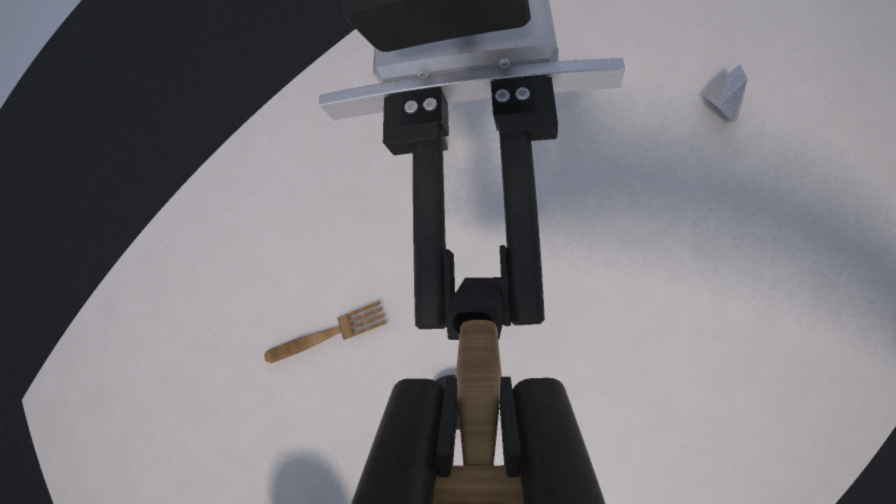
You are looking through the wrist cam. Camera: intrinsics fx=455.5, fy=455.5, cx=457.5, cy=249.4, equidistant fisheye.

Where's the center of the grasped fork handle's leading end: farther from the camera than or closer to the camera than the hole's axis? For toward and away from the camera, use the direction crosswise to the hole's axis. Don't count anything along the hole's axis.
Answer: Closer

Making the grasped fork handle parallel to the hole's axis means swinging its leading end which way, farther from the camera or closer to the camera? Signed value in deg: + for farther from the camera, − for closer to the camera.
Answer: -3

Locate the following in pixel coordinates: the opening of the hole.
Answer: [472, 323]

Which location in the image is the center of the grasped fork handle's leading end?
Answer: [478, 325]

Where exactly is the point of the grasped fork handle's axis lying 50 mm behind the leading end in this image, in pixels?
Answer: [478, 401]

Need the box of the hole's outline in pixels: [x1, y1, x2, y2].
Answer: [452, 312, 493, 335]

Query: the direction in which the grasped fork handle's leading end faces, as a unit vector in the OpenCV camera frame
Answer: [0.04, -0.19, 0.98]

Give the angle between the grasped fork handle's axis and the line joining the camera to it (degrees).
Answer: 21°

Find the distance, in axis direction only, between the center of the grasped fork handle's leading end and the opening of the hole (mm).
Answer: 3 mm

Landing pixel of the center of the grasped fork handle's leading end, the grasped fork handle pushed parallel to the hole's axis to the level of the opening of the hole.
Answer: [479, 321]
